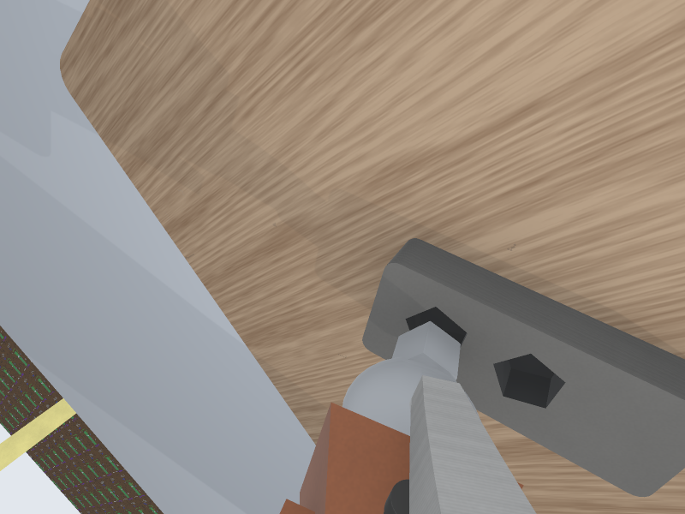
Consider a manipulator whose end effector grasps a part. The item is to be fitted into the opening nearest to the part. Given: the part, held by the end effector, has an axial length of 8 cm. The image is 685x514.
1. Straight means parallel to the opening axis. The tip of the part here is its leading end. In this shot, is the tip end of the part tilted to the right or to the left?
It's tilted to the left.
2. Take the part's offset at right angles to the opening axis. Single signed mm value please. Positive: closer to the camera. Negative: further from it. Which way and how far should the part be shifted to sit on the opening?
2
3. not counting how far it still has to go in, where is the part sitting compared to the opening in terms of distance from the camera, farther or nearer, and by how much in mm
farther, 2 mm
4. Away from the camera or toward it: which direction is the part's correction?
Toward the camera.
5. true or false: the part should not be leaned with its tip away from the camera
true
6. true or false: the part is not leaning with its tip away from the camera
false
